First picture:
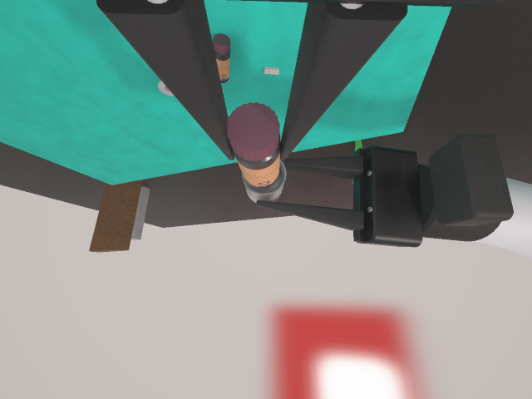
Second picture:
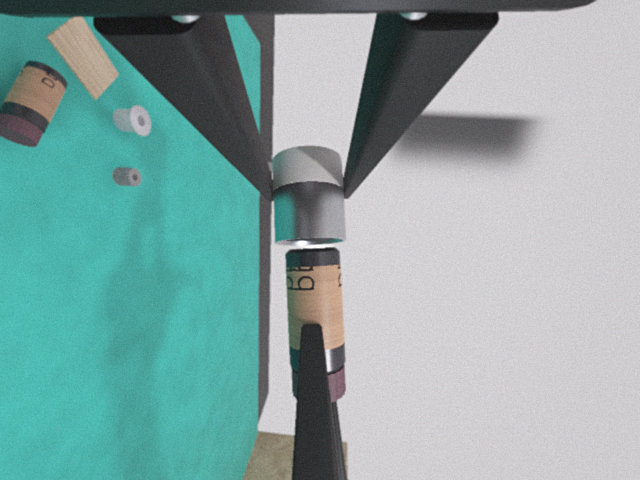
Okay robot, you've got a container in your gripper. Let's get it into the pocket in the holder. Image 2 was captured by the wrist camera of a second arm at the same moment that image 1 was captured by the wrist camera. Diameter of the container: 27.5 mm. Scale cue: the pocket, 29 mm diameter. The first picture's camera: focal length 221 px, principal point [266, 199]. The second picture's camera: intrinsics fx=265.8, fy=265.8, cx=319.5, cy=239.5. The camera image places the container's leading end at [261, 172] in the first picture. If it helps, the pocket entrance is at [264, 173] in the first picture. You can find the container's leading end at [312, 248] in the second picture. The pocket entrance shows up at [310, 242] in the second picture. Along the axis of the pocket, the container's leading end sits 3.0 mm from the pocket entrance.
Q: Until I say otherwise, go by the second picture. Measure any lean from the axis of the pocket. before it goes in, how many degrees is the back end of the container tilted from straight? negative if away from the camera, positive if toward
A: -3°
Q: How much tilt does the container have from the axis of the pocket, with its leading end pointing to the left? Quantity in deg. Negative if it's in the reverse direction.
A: 0
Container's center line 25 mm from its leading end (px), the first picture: [259, 160]
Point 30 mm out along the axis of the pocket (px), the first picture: [264, 158]
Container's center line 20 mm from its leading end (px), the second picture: [314, 288]
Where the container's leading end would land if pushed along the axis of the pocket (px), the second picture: [312, 242]
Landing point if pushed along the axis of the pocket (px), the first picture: [261, 174]
